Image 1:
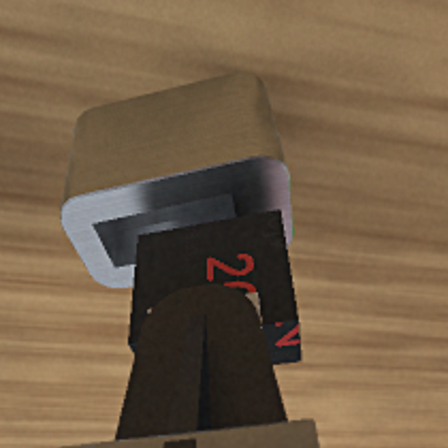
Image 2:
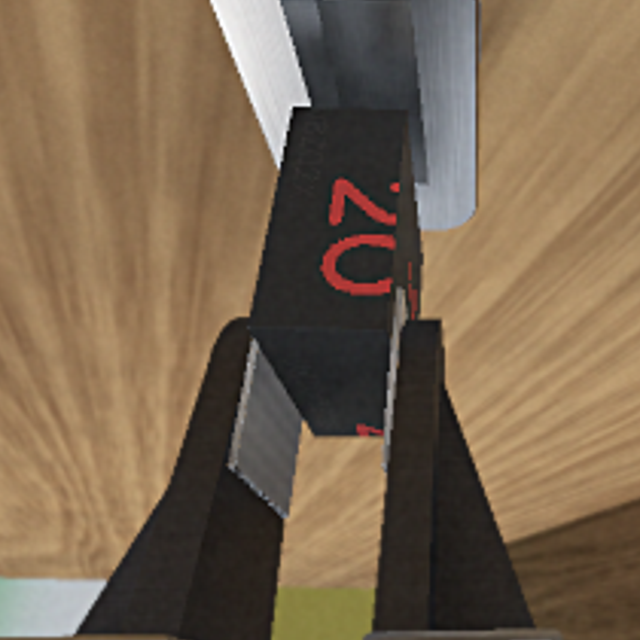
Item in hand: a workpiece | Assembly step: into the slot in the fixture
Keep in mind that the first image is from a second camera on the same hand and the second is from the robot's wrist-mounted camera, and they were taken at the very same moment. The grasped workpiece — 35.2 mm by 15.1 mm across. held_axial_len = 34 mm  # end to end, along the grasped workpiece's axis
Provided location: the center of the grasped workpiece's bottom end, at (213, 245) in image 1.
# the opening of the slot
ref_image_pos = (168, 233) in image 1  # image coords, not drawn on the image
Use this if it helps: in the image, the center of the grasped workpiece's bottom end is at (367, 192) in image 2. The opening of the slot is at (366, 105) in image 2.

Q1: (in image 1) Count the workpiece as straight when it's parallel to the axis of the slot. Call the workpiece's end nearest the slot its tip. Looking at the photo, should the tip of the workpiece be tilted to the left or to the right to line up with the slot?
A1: To the left.

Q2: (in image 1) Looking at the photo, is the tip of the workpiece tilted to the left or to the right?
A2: To the right.

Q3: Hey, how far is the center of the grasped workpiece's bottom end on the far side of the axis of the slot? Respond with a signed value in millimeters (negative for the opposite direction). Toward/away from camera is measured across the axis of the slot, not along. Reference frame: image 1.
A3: -1.3

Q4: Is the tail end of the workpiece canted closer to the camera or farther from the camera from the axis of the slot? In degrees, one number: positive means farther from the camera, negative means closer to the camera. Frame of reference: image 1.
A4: 0.2
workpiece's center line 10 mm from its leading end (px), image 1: (214, 273)
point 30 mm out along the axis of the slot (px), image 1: (171, 321)
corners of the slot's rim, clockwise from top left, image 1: (91, 223), (231, 193), (240, 242), (114, 268)
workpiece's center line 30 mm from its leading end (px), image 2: (347, 367)
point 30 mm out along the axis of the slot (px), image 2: (344, 284)
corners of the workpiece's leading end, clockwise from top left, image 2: (292, 106), (406, 108), (423, 256), (338, 255)
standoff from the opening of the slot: 7.1 mm
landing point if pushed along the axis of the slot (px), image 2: (371, 156)
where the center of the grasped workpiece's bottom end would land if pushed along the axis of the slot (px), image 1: (211, 226)

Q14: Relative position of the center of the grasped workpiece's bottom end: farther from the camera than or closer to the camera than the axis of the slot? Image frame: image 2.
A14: farther

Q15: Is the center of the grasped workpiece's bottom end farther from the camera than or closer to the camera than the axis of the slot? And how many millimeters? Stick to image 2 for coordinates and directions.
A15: farther, 11.3 mm
